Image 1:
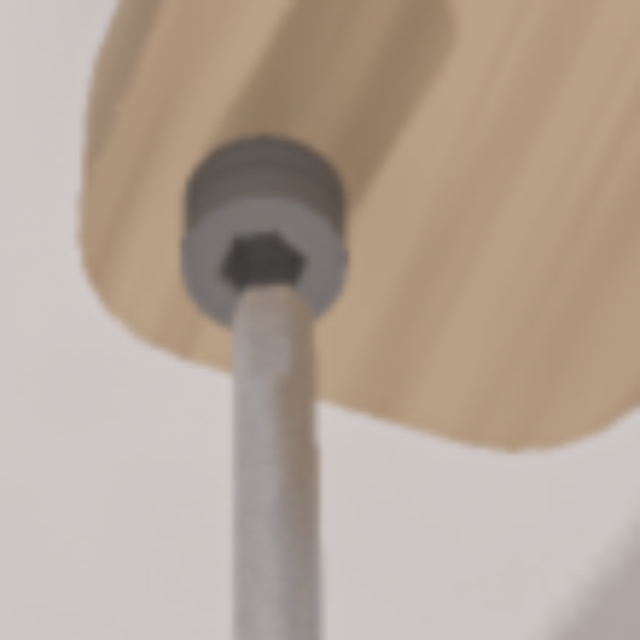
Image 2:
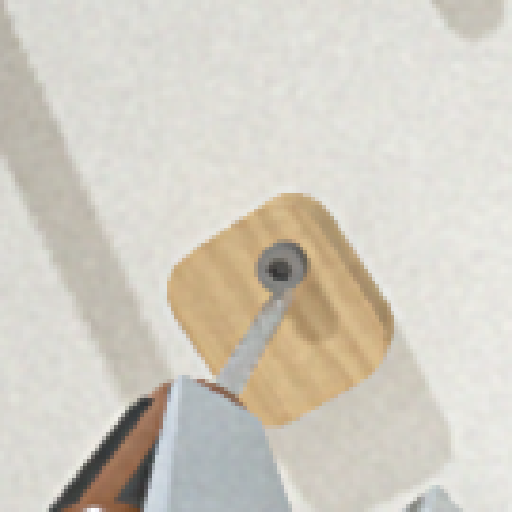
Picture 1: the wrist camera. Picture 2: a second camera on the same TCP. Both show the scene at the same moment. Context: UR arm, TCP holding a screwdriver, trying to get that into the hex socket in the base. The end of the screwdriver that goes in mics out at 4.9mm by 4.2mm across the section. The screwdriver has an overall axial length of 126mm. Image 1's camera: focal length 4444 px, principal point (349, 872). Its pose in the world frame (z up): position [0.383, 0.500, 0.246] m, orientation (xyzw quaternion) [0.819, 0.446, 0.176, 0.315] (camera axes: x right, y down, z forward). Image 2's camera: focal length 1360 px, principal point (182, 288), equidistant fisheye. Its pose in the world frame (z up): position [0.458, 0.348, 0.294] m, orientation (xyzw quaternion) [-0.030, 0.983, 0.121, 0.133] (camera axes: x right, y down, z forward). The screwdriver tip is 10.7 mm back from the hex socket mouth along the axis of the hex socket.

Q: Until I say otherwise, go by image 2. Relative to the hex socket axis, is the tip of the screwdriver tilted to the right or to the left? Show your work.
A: Tip at (283, 296)
50 mm back along its center line: (232, 378)
If it were straight, that would be at (223, 366)
The difference has a component of 9.3 px to the right
At about 5.83 px/mm, that's 9.3 / 5.83 = 1.6 mm
Its rear end leans asin(1.6 / 50) = 2° that way, so its tip points to the left
So: Left

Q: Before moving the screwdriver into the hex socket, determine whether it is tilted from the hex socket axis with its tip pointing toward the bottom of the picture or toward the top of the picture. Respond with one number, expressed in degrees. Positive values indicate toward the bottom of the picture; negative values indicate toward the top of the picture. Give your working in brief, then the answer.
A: Tip at (283, 296)
50 mm back along its center line: (232, 378)
If it were straight, that would be at (223, 366)
The difference has a component of 11.6 px toward the bottom of the picture
At about 5.71 px/mm, that's 11.6 / 5.71 = 2.0 mm
Its rear end leans asin(2.0 / 50) = 2° that way, so its tip points toward the top of the picture
So: -2

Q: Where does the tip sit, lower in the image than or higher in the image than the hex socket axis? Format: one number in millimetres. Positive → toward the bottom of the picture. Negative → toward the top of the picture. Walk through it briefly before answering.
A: Tip at (283, 296), hex socket at (279, 270)
Gap along the axis ≈ 10.7 mm
Pushed straight in, it lands at (293, 284)
Its miss has a component of 13.2 px toward the bottom of the picture
Scale that way ≈ 4.66 px/mm
Offset = 13.2 / 4.66 = 2.8 mm
So: 2.8
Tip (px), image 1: (272, 314)
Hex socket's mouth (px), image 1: (264, 267)
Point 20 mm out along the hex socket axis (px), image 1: (261, 467)
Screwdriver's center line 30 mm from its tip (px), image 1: (277, 619)
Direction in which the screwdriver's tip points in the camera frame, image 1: [-0.02, -0.64, 0.77]
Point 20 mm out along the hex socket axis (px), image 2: (258, 292)
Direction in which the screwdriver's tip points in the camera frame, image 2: [0.24, -0.27, 0.93]
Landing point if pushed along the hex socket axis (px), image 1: (274, 211)
